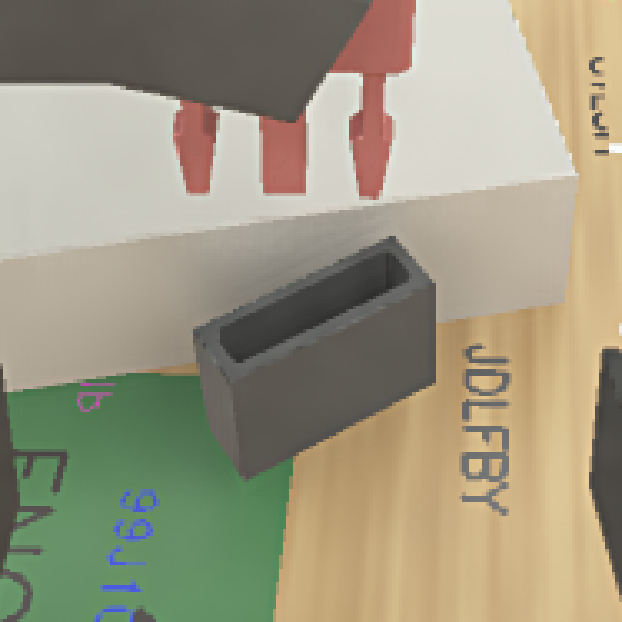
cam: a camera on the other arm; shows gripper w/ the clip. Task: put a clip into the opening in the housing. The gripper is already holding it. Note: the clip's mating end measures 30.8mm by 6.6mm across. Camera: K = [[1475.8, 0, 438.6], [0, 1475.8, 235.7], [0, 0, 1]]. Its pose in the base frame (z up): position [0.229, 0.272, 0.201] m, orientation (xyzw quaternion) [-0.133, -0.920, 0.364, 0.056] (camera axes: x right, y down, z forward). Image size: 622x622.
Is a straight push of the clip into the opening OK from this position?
No. Swing the clip's top 3° left and 3° to the near side, pivoting on its leading end. Turn it 32° counterclockwise, as seen from its top. Shift the clip 3 mm right and 3 mm to the near side. Then push it straight in.

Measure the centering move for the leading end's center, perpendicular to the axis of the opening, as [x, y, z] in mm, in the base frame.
[-2.2, 3.8, 0.0]

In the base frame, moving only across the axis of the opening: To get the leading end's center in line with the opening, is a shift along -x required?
Yes

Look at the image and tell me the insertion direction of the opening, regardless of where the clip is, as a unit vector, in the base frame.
[0.00, 0.00, -1.00]

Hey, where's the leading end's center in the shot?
[284, 181]

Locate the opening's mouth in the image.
[315, 304]

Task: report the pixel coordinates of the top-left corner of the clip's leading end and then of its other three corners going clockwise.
[190, 164], [380, 168], [380, 198], [186, 194]

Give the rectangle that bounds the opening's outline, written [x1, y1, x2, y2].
[211, 248, 415, 365]

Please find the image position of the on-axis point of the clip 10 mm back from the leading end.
[284, 128]

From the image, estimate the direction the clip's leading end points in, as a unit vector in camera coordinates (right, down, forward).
[-0.06, 0.73, 0.68]

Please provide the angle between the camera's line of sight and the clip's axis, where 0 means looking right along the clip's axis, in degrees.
49°

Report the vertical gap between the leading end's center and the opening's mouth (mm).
24 mm

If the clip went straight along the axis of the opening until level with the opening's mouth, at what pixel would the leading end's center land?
[295, 290]

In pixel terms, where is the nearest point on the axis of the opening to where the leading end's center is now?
[305, 196]

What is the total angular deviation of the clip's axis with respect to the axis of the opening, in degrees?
5°
